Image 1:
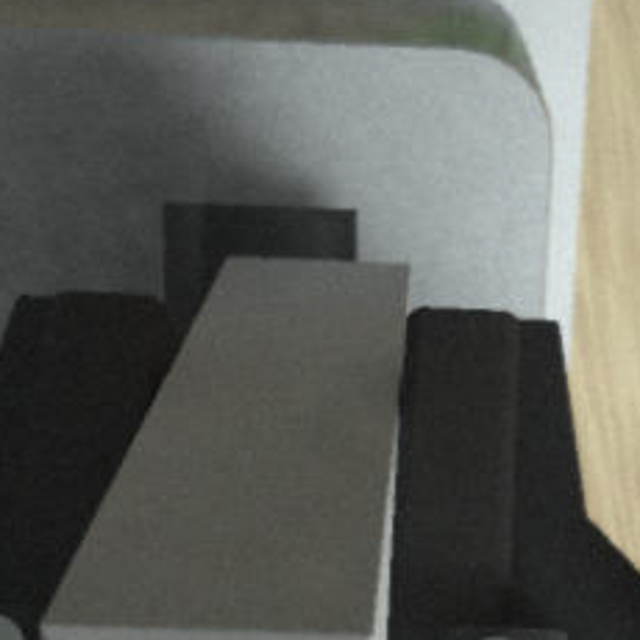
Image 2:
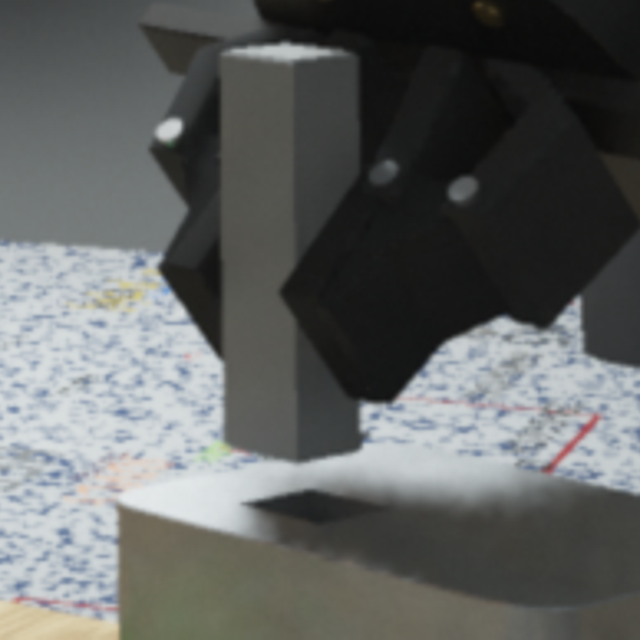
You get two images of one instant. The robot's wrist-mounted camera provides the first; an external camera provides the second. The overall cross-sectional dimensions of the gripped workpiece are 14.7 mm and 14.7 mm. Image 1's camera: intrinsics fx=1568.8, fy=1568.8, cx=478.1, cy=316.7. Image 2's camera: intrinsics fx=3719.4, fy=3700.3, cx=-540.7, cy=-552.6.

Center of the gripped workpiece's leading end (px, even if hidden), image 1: (319, 344)
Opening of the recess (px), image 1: (260, 298)
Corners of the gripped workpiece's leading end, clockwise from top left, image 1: (237, 262), (403, 268), (399, 422), (238, 417)
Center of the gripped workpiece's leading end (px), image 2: (292, 450)
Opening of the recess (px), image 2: (315, 506)
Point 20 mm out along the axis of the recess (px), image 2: (312, 373)
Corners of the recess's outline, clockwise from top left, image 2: (236, 503), (310, 488), (393, 508), (320, 524)
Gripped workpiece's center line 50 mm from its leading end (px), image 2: (289, 124)
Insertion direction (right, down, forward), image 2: [0.01, 1.00, -0.05]
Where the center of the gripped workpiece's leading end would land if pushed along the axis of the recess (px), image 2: (293, 497)
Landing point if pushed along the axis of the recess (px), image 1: (325, 317)
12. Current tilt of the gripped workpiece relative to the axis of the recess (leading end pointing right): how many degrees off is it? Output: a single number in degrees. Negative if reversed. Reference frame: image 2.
0
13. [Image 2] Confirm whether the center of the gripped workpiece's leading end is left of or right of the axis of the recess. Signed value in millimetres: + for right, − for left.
-3.2
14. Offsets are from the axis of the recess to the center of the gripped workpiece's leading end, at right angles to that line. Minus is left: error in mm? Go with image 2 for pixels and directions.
-3.2 mm
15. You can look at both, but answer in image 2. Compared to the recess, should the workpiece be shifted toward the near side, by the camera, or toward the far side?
Toward the near side, 4.9 mm.
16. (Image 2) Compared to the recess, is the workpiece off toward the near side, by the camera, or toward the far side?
Toward the far side, 4.9 mm.
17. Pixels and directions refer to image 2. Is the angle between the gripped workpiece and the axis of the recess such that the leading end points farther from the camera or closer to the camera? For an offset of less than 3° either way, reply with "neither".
neither
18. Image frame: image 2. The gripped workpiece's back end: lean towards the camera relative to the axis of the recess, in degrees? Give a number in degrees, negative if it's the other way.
0
